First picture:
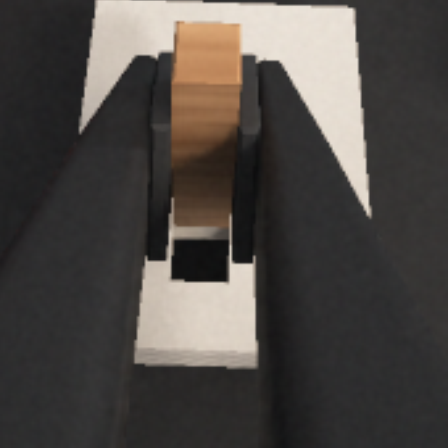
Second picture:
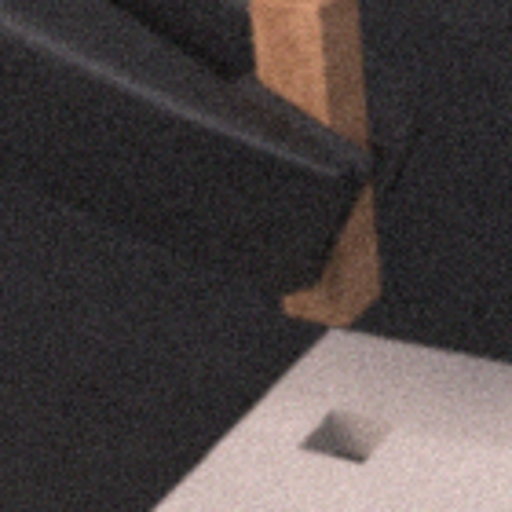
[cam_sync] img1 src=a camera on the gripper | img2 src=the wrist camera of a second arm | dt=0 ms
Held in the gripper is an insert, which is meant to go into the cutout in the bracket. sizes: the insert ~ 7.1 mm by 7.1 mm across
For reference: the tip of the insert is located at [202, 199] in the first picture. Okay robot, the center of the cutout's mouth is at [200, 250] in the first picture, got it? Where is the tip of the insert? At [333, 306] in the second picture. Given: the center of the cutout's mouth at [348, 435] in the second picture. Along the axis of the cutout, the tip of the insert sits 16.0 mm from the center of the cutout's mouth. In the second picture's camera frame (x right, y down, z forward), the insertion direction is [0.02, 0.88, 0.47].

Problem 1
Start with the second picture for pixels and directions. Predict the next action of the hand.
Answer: It's lined up and straight, so push it straight in.

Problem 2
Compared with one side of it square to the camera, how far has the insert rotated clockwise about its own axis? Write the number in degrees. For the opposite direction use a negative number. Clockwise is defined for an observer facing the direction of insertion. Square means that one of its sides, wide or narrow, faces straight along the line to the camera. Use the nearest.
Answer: +31
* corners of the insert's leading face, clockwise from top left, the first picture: [175, 170], [231, 172], [230, 228], [172, 227]
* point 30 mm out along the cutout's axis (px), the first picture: [204, 143]
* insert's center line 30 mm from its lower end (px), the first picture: [206, 72]
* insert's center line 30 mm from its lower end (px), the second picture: [307, 33]
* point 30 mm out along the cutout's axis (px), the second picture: [324, 185]
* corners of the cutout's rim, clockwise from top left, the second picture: [333, 408], [398, 422], [363, 464], [296, 448]
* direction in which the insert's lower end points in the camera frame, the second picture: [0.02, 0.88, 0.47]
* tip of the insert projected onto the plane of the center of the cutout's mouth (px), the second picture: [346, 434]
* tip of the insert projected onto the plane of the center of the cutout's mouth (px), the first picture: [200, 252]
